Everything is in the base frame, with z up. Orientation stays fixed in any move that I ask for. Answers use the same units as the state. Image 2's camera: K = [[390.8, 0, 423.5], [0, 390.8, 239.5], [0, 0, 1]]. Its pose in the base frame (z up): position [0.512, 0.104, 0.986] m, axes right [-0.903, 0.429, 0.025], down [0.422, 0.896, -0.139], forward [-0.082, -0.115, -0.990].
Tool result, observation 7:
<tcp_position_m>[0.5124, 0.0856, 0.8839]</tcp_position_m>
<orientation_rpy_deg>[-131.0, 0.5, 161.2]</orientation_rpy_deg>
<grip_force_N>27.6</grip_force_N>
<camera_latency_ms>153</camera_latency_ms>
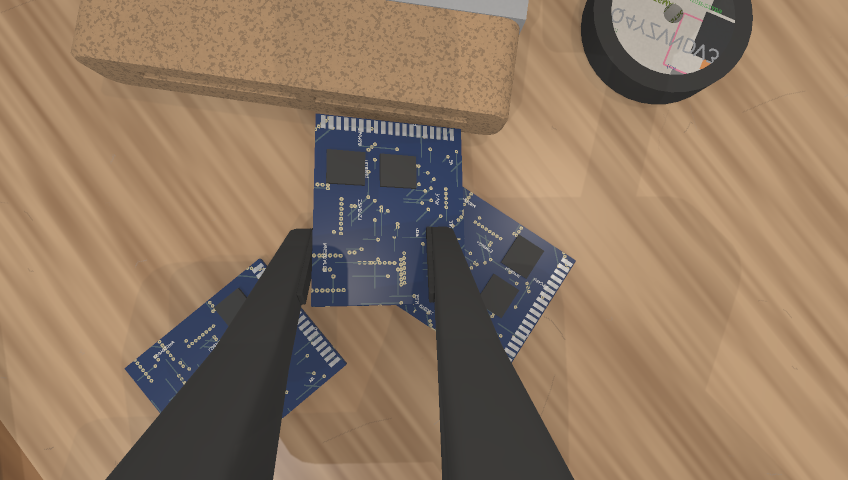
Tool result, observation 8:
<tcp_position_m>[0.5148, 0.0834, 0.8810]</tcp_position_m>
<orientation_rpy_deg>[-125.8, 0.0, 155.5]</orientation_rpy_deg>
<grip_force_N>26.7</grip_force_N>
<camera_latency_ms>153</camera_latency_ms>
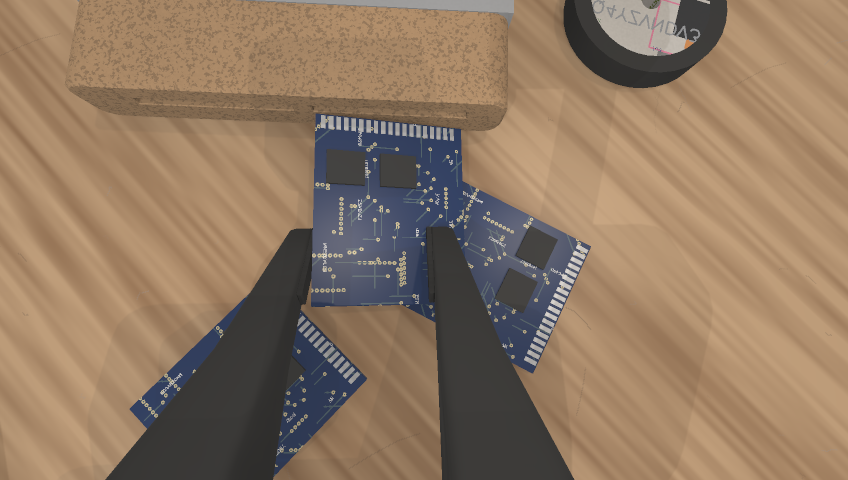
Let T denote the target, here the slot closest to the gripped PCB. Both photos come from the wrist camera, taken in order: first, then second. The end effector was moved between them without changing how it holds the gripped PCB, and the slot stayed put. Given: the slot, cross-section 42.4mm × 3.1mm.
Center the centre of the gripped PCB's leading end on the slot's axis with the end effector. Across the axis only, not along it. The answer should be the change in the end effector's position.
[0.0004, -0.0002, 0.0022]
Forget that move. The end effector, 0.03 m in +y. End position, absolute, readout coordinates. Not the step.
[0.5148, 0.1134, 0.8810]
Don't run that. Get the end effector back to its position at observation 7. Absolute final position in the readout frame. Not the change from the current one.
[0.5124, 0.0856, 0.8839]
